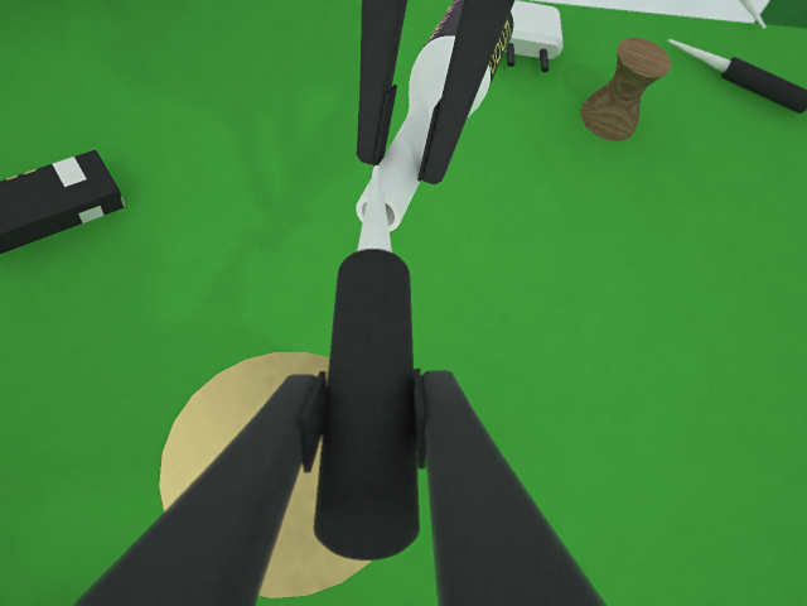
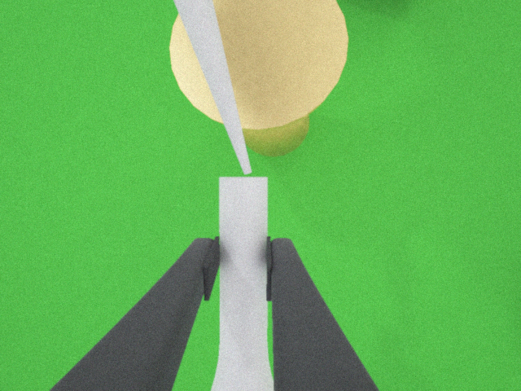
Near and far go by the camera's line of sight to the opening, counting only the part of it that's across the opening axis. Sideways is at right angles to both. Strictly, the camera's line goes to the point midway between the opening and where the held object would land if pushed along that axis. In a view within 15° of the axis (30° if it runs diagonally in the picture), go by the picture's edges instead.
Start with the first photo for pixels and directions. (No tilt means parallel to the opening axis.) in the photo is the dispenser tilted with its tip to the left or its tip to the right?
left
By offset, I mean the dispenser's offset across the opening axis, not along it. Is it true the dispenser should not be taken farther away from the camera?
No
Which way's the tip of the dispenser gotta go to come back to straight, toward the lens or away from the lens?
Toward
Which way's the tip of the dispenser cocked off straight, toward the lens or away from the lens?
Away
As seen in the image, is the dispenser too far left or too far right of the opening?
Too far left
